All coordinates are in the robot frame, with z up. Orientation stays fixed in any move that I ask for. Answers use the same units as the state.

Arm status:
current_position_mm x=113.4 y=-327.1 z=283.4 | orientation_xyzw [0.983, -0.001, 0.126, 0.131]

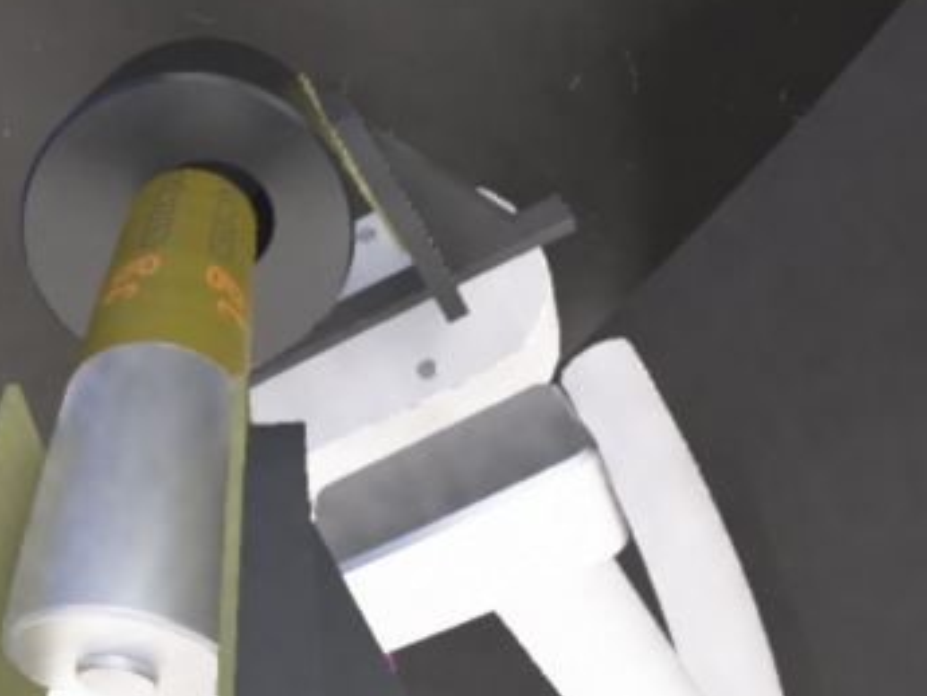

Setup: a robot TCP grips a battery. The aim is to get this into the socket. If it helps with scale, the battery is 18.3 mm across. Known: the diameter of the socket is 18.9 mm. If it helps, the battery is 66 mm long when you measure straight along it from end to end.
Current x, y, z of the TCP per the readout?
x=113.4 y=-327.1 z=283.4
